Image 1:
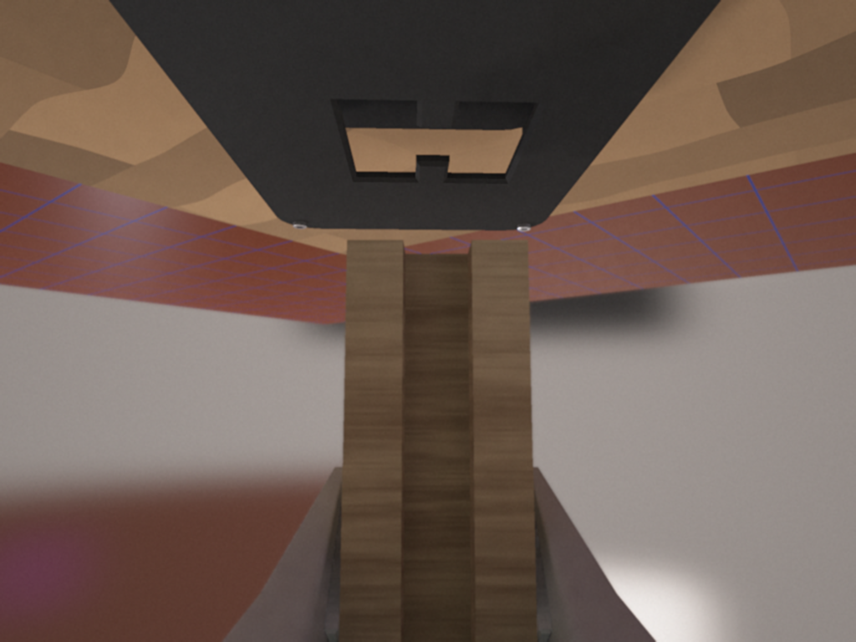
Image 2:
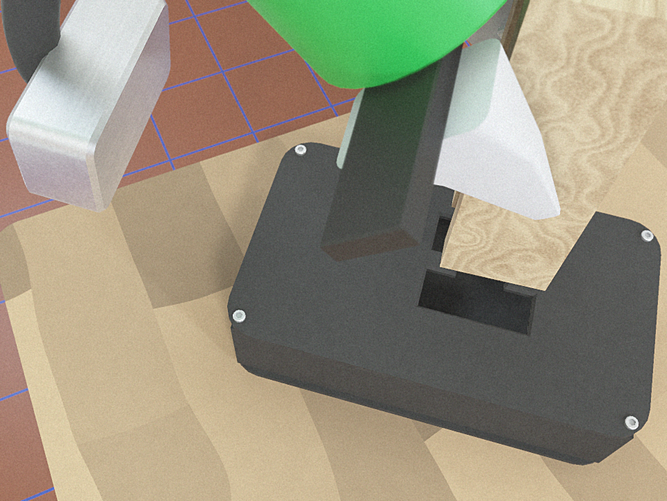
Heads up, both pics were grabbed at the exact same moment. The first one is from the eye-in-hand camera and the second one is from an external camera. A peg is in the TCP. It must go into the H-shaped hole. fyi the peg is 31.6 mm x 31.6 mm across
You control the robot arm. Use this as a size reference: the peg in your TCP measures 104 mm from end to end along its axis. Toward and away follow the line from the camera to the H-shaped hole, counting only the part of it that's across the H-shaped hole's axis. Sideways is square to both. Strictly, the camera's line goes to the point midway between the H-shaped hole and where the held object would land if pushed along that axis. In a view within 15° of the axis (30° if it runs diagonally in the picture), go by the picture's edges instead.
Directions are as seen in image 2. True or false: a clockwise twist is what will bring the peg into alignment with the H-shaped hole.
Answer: True

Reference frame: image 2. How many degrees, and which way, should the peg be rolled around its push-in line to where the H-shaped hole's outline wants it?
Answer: 2° clockwise.

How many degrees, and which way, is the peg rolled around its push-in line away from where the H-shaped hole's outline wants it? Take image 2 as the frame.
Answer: 2° counterclockwise.
